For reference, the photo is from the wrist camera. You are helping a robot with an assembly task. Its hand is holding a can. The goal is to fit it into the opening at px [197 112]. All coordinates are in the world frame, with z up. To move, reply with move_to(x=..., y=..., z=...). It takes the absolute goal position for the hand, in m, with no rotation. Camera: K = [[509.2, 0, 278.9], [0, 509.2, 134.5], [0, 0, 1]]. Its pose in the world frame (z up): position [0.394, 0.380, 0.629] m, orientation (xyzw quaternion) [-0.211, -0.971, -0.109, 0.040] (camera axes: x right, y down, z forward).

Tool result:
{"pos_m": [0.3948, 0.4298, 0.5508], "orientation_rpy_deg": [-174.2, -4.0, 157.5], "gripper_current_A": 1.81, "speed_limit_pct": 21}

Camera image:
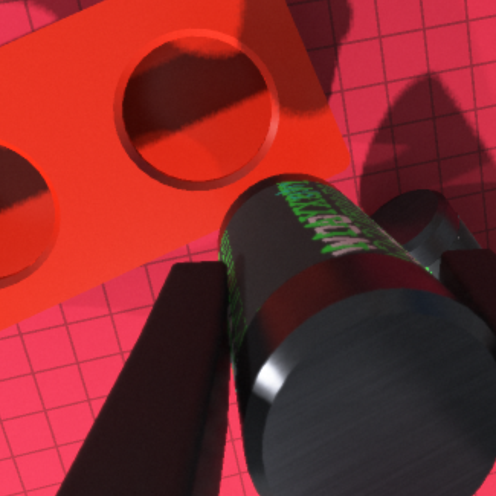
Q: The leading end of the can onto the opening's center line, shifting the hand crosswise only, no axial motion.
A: move_to(x=0.4035, y=0.3963, z=0.5508)
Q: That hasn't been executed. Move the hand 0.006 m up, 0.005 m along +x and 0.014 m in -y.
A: move_to(x=0.3998, y=0.4158, z=0.5568)
